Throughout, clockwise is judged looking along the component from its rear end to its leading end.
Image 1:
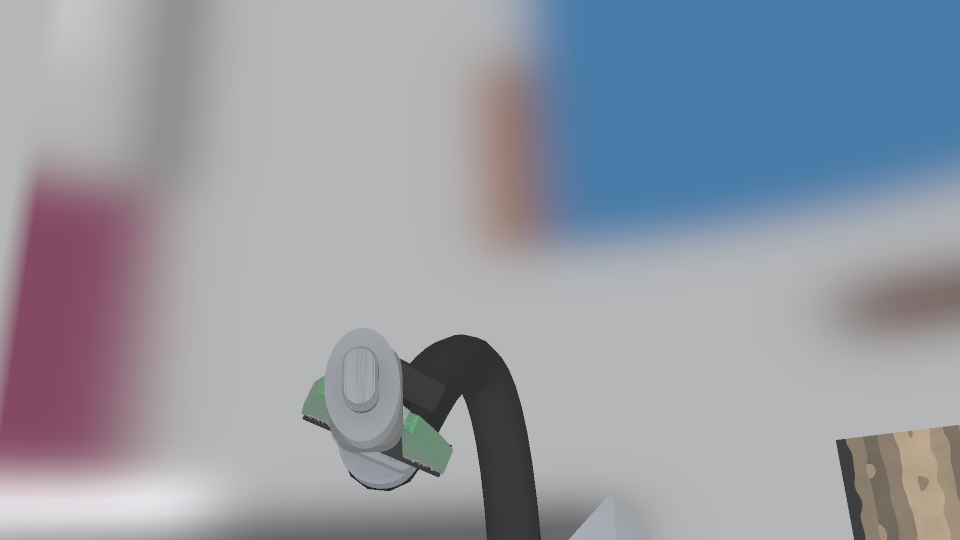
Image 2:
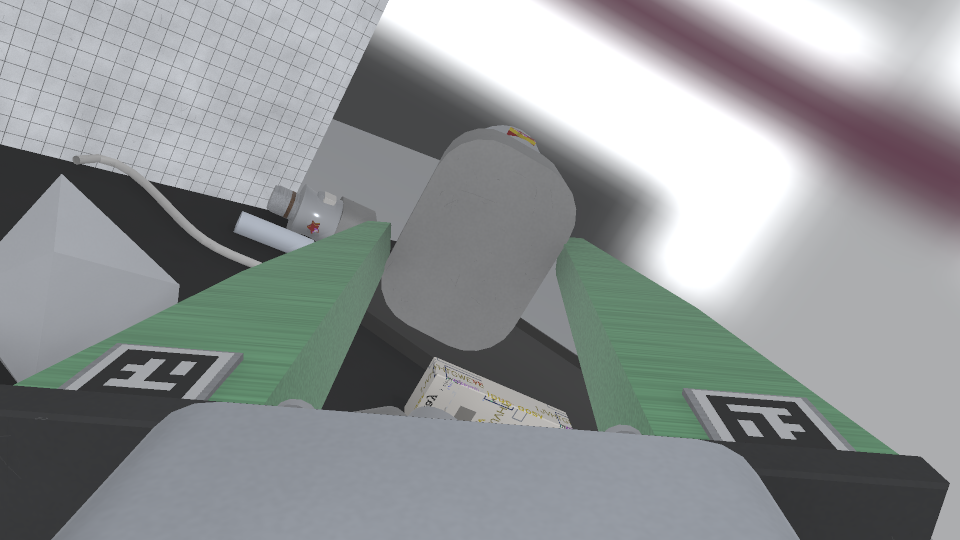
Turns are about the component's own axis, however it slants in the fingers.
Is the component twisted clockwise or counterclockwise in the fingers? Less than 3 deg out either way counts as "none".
clockwise
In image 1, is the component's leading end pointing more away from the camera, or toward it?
toward
